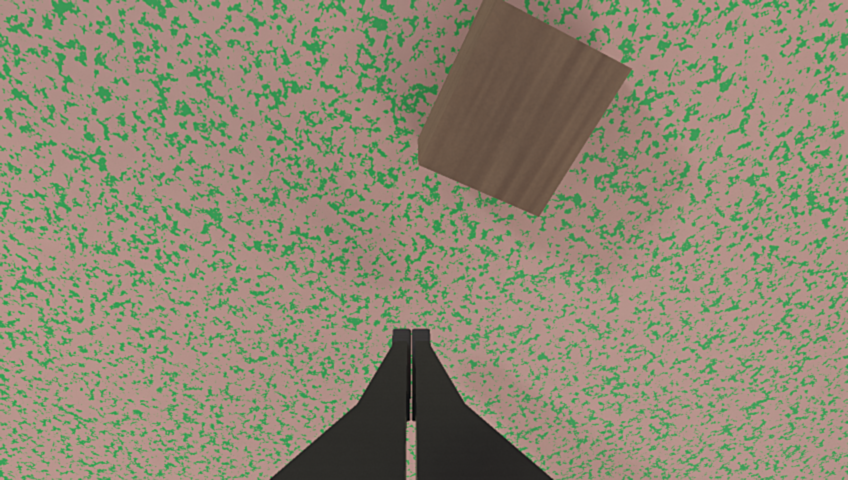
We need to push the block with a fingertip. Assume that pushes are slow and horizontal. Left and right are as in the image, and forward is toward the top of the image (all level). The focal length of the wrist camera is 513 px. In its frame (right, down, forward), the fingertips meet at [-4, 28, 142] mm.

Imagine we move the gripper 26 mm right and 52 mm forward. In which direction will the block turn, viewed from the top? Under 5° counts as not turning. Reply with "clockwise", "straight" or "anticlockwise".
anticlockwise

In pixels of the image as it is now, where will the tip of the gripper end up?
[523, 162]

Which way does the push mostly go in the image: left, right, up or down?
up

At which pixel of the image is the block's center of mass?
[513, 107]
